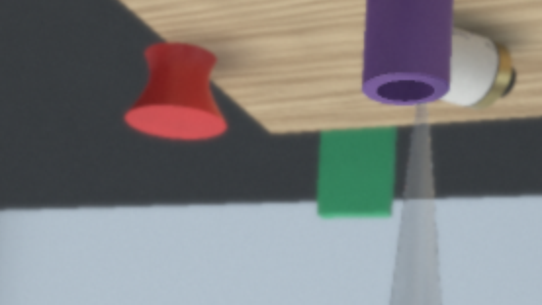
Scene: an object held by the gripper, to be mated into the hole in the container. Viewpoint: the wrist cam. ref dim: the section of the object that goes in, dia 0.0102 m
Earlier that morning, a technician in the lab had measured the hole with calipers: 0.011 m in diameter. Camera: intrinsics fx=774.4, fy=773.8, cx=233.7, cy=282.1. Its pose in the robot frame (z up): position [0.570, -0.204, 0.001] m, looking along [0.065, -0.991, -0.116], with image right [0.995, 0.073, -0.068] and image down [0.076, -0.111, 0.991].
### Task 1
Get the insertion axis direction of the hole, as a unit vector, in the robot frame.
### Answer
[0.00, 0.00, -1.00]
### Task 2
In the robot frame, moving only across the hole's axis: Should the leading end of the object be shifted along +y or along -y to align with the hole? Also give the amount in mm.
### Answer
0.3 mm +y
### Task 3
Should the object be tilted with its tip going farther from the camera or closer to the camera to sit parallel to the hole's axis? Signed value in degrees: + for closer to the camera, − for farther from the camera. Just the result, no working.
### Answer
2
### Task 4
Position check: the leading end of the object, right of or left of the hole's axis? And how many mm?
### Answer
3.2 mm right
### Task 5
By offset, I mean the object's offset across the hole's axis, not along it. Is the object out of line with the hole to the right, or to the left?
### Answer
right
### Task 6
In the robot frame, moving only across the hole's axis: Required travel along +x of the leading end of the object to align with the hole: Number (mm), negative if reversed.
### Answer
-3.4
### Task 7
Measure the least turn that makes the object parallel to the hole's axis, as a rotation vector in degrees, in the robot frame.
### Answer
[2, 0, 0]
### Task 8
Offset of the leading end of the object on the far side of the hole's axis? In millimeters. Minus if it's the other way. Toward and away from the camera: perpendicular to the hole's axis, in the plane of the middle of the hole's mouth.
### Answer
1.3
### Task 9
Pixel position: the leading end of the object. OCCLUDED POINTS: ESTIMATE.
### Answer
[421, 103]
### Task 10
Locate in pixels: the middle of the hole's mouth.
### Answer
[405, 91]
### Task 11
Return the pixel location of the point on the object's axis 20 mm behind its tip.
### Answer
[418, 204]
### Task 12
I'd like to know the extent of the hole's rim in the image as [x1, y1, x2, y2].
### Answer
[376, 80, 434, 101]
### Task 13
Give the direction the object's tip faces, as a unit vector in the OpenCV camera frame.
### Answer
[0.06, -0.99, 0.15]
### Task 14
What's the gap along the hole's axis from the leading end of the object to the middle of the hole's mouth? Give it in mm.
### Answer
2.0 mm
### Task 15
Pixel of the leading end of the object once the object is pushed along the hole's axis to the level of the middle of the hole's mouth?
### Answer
[422, 93]
